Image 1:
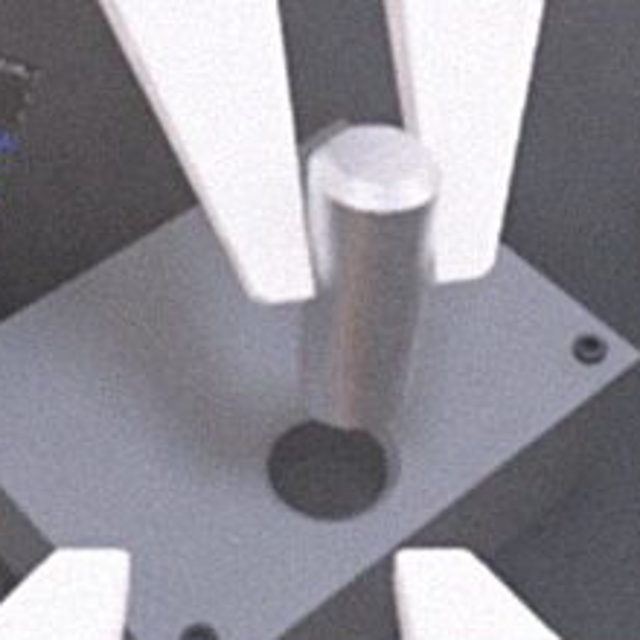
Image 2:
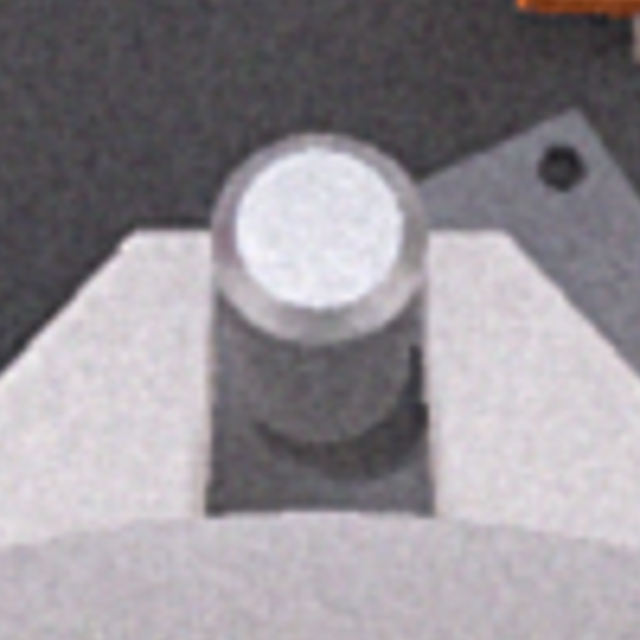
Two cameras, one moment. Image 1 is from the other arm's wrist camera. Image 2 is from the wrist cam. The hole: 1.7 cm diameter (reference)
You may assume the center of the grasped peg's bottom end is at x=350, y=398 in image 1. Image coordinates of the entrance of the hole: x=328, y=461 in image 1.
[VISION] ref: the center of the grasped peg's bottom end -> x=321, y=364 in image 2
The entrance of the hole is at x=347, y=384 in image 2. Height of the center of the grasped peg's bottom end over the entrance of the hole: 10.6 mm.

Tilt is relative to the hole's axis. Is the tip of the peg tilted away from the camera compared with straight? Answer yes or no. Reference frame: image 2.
yes
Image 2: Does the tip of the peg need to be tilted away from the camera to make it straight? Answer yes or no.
no
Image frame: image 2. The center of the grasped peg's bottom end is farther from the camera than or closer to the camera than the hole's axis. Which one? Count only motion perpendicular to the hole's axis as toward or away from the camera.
closer
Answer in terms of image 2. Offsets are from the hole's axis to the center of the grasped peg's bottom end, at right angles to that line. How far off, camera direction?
2.8 mm too close to the camera.
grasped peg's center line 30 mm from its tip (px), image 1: x=371, y=215
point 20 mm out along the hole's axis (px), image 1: x=336, y=372
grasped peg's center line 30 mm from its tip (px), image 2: x=319, y=264
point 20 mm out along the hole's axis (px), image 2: x=362, y=298
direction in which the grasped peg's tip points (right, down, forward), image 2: [0.01, 0.38, 0.93]
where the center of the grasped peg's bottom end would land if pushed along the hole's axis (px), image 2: x=316, y=406
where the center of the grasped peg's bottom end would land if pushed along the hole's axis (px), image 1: x=345, y=443
